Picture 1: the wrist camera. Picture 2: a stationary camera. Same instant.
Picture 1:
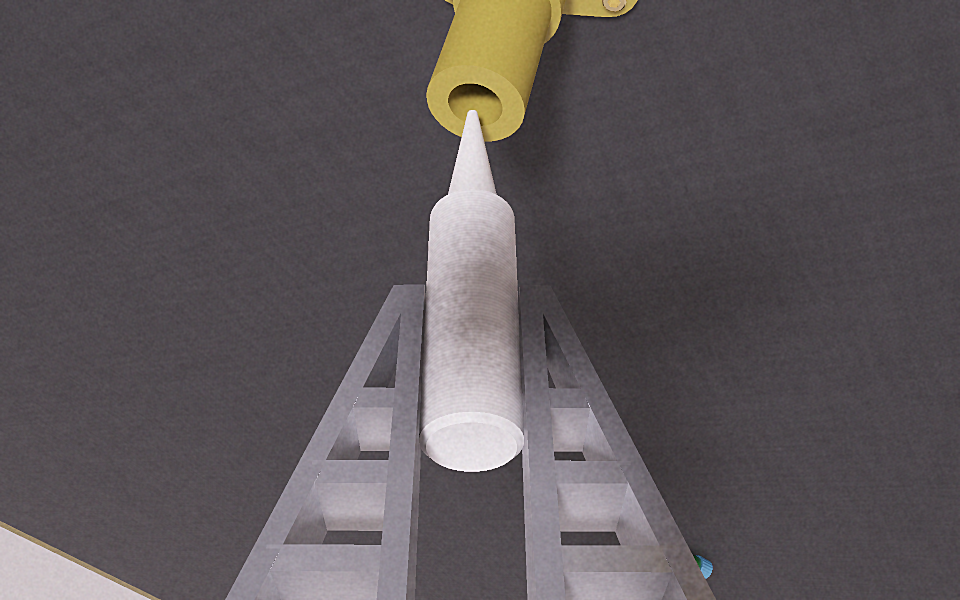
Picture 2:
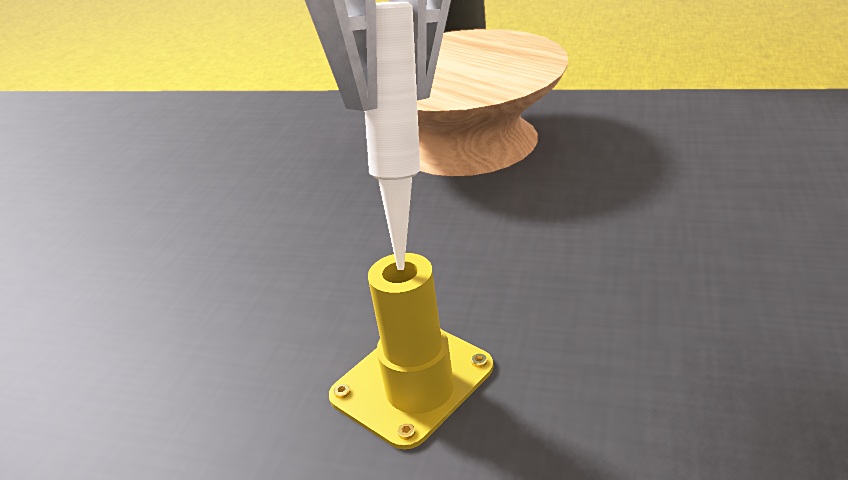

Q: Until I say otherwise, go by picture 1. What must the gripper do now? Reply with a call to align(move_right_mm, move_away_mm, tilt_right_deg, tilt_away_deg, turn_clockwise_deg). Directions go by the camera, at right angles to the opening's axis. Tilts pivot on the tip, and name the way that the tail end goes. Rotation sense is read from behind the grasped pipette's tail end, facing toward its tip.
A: align(-0.1, -0.9, -11, 10, 0)
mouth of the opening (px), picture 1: (475, 105)
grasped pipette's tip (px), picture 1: (472, 114)
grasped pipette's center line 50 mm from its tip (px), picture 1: (471, 308)
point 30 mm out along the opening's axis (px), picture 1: (437, 222)
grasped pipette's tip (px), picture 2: (400, 268)
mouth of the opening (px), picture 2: (399, 271)
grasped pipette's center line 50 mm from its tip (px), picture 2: (390, 100)
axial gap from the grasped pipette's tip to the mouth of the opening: 2 mm
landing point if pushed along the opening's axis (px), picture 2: (401, 273)
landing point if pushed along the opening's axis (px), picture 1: (474, 108)
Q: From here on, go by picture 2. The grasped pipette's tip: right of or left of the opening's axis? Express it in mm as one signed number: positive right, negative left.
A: 0
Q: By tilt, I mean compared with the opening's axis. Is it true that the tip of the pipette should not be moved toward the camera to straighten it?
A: Yes
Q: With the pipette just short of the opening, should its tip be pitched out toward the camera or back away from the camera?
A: Back away from the camera
